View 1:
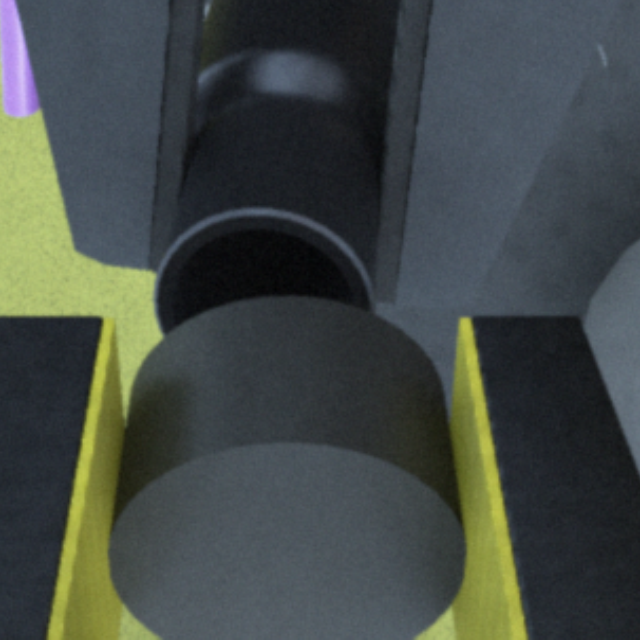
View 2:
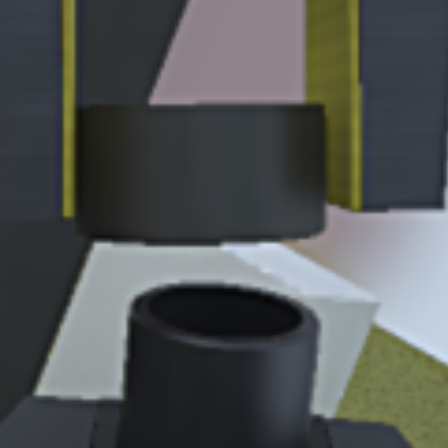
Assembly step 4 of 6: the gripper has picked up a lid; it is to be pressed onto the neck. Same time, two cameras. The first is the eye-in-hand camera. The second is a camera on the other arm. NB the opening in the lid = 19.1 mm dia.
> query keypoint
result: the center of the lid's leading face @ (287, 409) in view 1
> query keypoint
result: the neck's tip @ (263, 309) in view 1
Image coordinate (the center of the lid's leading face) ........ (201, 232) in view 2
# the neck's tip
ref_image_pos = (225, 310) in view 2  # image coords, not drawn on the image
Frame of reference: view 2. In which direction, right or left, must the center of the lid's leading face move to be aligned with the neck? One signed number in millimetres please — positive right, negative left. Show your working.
Leading end at (201, 232), neck at (225, 310)
Gap along the axis ≈ 6.2 mm
Pushed straight on, it lands at (195, 295)
Its miss has a component of 31.7 px left
Scale that way ≈ 10.66 px/mm
Offset = 31.7 / 10.66 = 3.0 mm
So: +3.0
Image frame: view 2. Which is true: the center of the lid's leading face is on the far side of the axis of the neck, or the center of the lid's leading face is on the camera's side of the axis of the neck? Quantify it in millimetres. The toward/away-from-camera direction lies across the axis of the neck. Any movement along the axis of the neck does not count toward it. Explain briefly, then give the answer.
View 2: leading end at (201, 232), neck at (225, 310)
View 1: leading end at (287, 409), neck at (263, 309)
Let g be the gap along the axis, d the offset away from view 2's camera, and s the offset to the right in view 2
s ≈ -3.0 mm
In view 2 it looks 7.0 mm out along the axis: 0.95 g + 0.32 d = 7.0
In view 1 it looks 6.6 mm out along the axis: 0.61 g + 0.8 d + 0.01 s = 6.6
Solving: g = 6.2 mm, d = 3.6 mm
So: far side, 3.6 mm
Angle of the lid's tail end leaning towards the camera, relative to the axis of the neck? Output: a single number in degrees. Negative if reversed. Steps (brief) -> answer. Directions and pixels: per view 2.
If it were straight, the lid would be seen about 75° from end-on
It's seen about 84° from end-on
Its tail end leans 84 - 75 = 9° away from the camera, so its leading end points towards the camera
So: -9
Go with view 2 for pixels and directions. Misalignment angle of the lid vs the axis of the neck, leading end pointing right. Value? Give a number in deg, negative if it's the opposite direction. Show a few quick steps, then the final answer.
Leading end at (201, 232)
10 mm back along its center line: (200, 126)
If it were straight, that would be at (210, 128)
The difference has a component of 11.3 px left
At about 10.66 px/mm, that's 11.3 / 10.66 = 1.1 mm
Its tail end leans asin(1.1 / 10) = 6° that way, so its leading end points right
So: +6
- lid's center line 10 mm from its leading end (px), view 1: (287, 535)
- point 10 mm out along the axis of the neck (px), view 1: (248, 399)
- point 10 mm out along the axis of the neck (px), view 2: (235, 205)
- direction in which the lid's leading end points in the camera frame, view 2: [0.01, 1.00, 0.00]
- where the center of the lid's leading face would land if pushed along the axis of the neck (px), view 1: (293, 353)
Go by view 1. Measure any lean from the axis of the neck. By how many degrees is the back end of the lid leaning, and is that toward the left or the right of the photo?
6°, toward the right.
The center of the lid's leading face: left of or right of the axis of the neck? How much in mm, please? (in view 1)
right, 2.9 mm
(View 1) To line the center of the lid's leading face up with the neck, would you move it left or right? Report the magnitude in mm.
left, 2.9 mm
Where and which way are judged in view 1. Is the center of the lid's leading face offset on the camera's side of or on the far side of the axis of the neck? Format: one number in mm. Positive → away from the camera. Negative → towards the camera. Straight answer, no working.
+3.7
